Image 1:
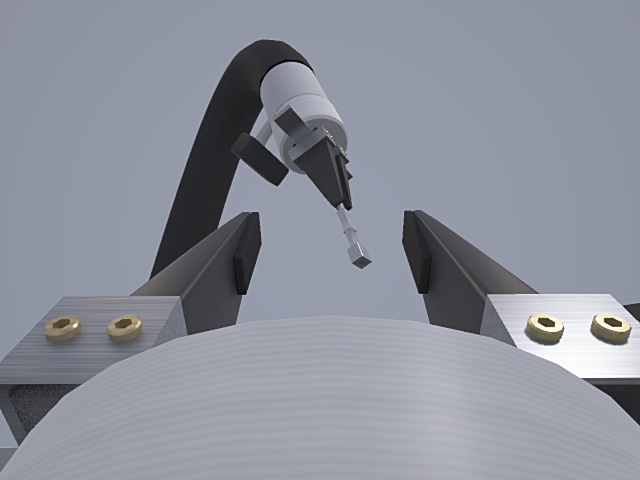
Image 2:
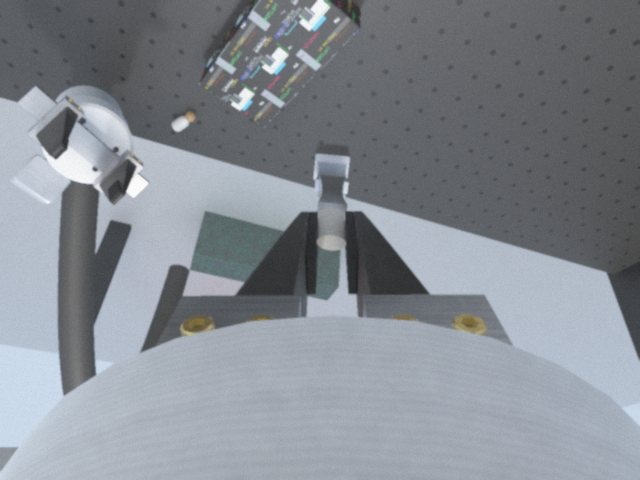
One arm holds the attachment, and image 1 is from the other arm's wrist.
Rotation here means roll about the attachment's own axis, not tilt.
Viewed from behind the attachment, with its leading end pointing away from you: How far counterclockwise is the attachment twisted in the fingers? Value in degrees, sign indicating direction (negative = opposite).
-6.4
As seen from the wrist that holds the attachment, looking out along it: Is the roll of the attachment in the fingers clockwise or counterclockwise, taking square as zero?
clockwise
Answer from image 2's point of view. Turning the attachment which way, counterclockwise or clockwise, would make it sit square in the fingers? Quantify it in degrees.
counterclockwise, 6.4°
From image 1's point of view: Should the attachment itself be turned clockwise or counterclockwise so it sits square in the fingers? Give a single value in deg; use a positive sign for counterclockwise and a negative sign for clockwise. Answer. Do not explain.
-6.4
